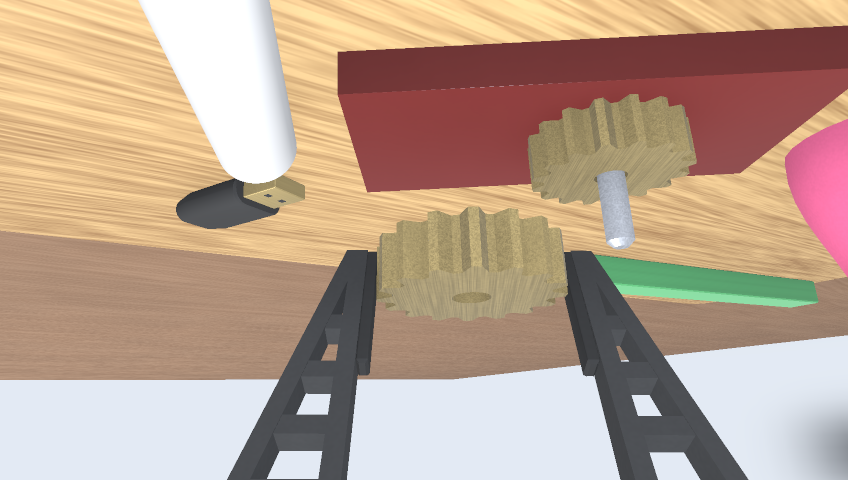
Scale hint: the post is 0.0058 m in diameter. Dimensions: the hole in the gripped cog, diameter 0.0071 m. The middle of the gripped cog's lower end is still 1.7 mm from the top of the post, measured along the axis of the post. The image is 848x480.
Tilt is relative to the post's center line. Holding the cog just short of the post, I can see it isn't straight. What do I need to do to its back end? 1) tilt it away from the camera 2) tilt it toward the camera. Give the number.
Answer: 1

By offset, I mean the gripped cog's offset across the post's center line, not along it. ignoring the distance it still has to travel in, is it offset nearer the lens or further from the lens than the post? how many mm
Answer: nearer the lens, 19.9 mm

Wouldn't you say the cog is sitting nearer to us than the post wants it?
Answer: Yes

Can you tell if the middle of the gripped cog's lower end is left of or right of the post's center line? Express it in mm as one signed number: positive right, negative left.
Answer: -28.9
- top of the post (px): x=621, y=247
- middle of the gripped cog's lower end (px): x=468, y=245
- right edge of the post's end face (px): x=629, y=246
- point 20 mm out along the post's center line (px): x=636, y=344
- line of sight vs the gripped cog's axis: 69°
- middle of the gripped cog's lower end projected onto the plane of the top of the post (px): x=468, y=236
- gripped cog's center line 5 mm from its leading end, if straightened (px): x=470, y=271
